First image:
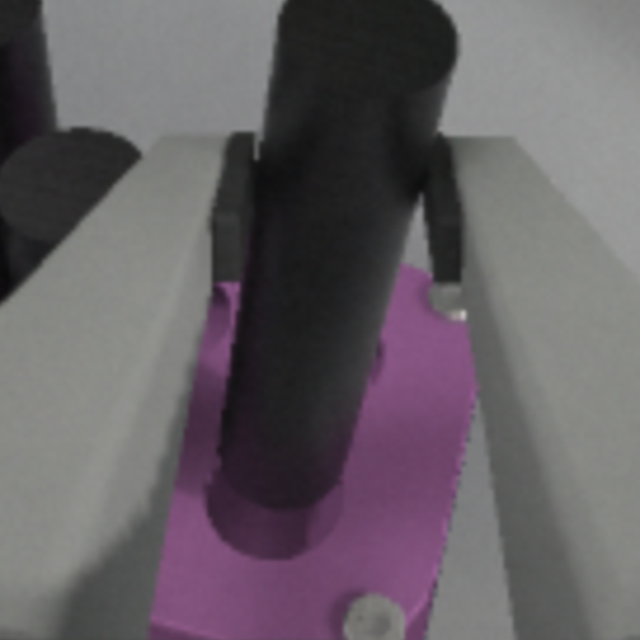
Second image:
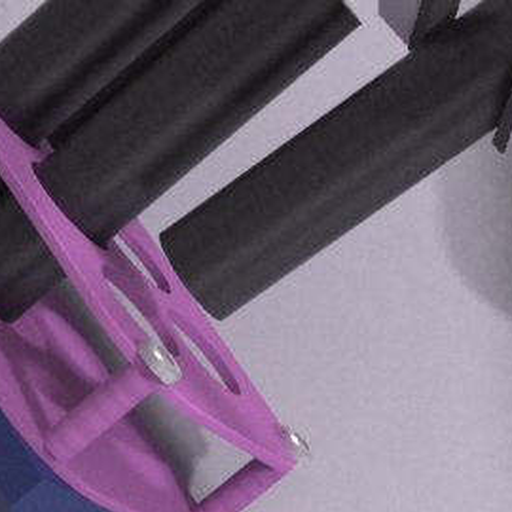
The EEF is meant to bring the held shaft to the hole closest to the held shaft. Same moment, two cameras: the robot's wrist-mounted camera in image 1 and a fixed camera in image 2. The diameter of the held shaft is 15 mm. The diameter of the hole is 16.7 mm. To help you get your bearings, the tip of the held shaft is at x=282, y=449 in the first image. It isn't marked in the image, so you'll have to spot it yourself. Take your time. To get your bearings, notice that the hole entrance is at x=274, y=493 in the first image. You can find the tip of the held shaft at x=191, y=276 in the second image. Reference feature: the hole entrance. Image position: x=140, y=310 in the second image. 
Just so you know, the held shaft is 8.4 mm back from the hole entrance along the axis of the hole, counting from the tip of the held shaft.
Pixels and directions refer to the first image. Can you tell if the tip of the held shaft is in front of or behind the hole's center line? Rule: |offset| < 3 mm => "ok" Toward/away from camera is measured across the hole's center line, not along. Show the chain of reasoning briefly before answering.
The first image: leading end at x=282, y=449, hole at x=274, y=493
The second image: leading end at x=191, y=276, hole at x=140, y=310
Let g be the gap along the axis, d the offset away from the first image's camera, and s the offset to the right in the first image
s ≈ 0.8 mm
In the first image it looks 4.9 mm out along the axis: 0.49 g + 0.87 d = 4.9
In the second image it looks 8.4 mm out along the axis: 0.98 g + 0.17 d - 0.05 s = 8.4
Solving: g = 8.5 mm, d = 0.9 mm
So: ok
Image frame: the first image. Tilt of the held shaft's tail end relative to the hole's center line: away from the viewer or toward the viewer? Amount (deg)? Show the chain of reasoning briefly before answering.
If it were straight, the held shaft would be seen about 31° from end-on
It's seen about 30° from end-on
Its tail end leans 31 - 30 = 1° toward the viewer, so its leading end points away from the viewer
So: toward, 1°
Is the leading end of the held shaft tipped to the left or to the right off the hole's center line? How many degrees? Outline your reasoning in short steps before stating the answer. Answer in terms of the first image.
Leading end at x=282, y=449
50 mm back along its center line: x=342, y=161
If it were straight, that would be at x=292, y=150
The difference has a component of 49.3 px to the right
At about 11.16 px/mm, that's 49.3 / 11.16 = 4.4 mm
Its tail end leans asin(4.4 / 50) = 5° that way, so its leading end points to the left
So: left, 5°
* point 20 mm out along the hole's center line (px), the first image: x=277, y=399
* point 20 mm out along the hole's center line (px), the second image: x=249, y=218
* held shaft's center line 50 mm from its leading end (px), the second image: x=490, y=63
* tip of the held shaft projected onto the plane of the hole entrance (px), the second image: x=145, y=315
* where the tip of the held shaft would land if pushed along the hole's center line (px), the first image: x=281, y=487
